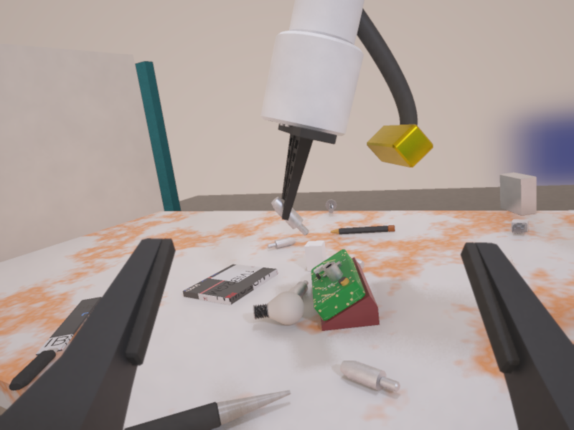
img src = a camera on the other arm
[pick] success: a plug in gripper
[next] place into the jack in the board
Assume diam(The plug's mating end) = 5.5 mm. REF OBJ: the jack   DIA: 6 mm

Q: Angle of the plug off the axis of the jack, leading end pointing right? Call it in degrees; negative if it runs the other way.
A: +8
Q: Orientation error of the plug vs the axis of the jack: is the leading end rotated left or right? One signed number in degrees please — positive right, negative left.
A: +8
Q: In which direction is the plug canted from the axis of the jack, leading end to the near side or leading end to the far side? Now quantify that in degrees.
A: 5° to the far side
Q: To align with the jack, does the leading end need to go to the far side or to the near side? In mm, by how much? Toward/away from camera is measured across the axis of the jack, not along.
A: Unclear from this view: somewhere between 2.0 mm to the near side and 9.0 mm to the far side. A closer look or another angle would help.
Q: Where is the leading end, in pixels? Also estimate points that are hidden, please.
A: (307, 233)
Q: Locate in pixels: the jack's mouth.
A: (328, 266)
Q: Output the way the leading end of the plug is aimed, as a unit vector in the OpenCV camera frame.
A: [0.67, 0.69, 0.26]
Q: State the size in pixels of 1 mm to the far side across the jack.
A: 0.4
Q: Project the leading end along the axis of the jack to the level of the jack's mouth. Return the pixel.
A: (329, 265)
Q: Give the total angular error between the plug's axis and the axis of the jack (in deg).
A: 10
